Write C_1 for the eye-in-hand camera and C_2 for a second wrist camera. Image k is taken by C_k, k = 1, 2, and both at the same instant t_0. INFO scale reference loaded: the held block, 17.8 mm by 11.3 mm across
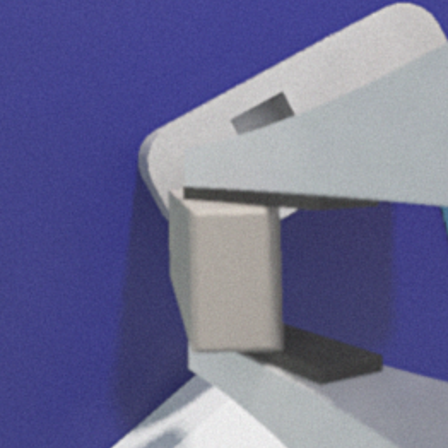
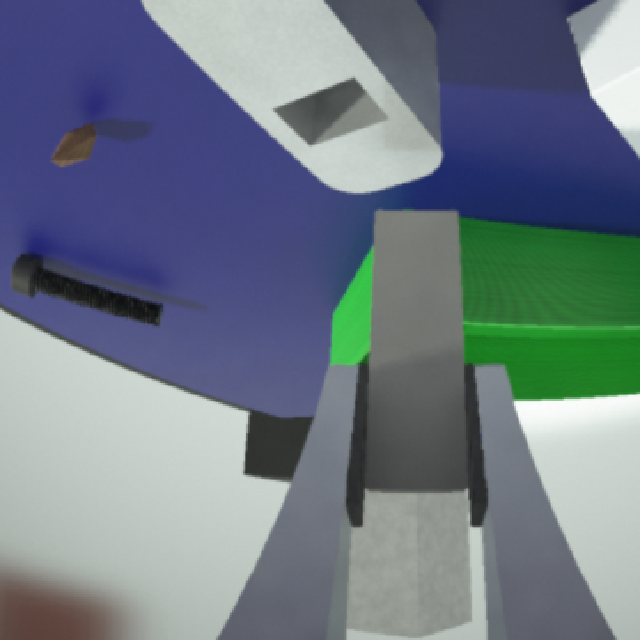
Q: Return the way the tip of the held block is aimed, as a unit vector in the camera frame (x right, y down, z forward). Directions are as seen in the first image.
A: [-0.03, 0.02, 1.00]

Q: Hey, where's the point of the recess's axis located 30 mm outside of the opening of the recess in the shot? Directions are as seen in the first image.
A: (318, 142)

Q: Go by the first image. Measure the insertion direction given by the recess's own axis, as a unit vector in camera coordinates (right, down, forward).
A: [-0.09, 0.01, 1.00]

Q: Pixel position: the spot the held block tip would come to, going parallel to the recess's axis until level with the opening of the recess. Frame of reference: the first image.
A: (187, 224)

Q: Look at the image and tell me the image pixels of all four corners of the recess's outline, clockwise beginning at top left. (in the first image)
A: (229, 119), (282, 90), (324, 169), (272, 198)

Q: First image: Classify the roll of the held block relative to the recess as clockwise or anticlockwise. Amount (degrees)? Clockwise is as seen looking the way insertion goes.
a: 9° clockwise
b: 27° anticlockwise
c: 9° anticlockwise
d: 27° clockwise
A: d

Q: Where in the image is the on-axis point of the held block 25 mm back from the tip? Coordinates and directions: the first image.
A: (208, 246)

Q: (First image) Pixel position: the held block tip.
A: (196, 231)

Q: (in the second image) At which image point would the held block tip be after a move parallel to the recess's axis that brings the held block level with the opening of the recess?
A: (415, 172)

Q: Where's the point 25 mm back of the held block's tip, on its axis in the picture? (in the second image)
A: (416, 327)

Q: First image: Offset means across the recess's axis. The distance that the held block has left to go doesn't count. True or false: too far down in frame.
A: True

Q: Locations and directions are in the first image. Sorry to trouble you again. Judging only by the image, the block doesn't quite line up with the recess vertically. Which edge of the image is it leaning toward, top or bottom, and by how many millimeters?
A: Bottom, 18 mm

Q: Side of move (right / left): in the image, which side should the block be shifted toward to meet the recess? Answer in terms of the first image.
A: Right

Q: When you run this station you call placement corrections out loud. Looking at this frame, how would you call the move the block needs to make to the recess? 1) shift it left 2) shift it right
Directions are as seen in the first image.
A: 2

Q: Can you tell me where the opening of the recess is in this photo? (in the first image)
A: (277, 144)

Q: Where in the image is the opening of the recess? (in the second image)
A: (330, 114)

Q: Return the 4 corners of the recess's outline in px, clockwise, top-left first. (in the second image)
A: (271, 109), (354, 77), (389, 119), (310, 146)

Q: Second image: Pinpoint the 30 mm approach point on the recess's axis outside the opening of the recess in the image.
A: (316, 240)

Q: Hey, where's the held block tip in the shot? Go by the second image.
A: (416, 220)

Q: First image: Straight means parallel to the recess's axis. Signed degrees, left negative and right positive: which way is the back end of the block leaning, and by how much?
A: -3°
